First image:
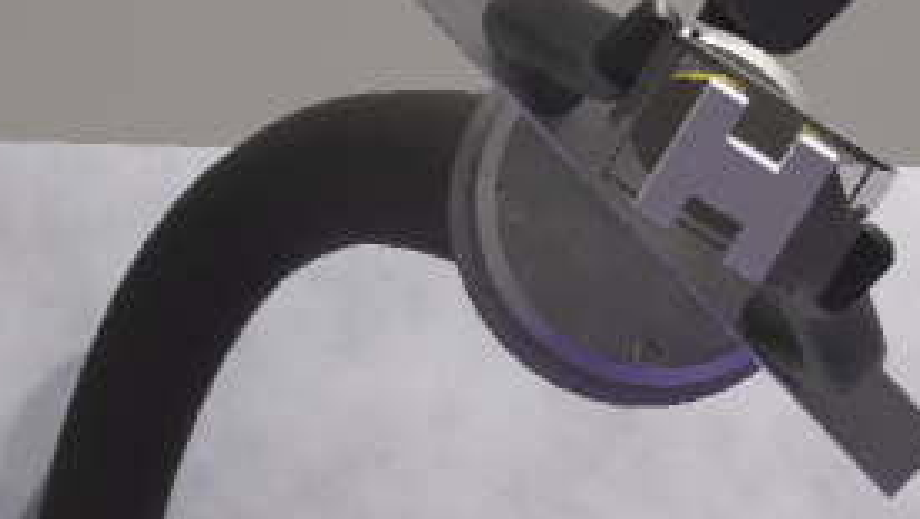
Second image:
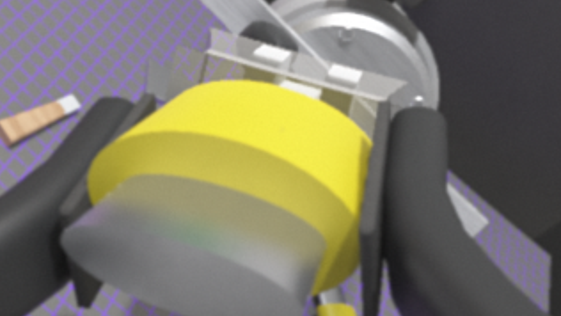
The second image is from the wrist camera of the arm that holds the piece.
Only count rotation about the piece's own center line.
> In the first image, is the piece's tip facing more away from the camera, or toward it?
toward

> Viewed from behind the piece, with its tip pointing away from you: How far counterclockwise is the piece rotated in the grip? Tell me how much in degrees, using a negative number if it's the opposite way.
-15

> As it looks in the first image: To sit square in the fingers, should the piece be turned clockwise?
yes
